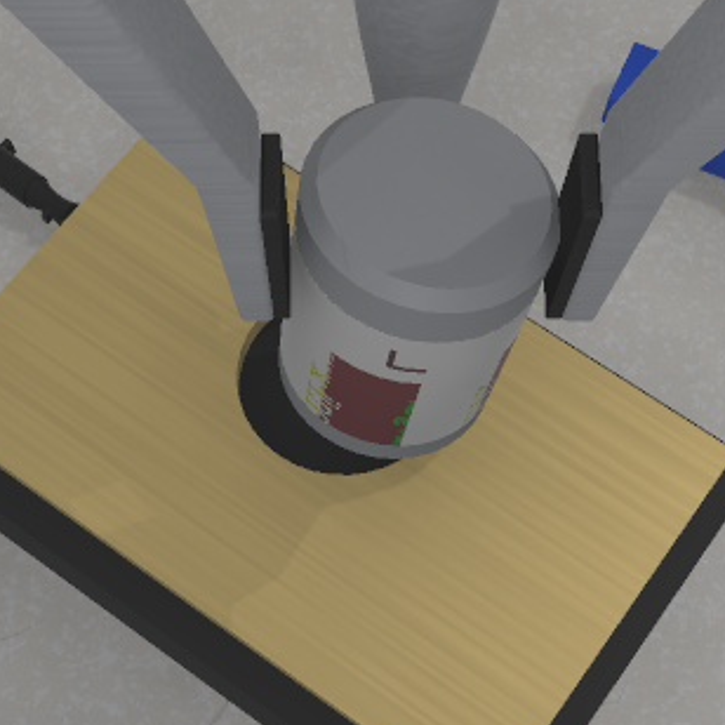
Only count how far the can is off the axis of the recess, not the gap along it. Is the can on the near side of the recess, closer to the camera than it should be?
Yes

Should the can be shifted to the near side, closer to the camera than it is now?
No

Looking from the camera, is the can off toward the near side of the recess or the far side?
Near side

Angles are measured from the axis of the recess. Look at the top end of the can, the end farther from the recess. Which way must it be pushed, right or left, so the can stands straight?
Left

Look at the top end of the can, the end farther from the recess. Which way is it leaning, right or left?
Right

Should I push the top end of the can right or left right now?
Left

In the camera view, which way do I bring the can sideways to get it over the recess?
To the left

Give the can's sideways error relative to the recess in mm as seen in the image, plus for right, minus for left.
+6.5 mm

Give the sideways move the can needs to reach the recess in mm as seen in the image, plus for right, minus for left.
-6.5 mm

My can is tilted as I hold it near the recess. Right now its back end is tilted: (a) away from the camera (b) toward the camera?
a
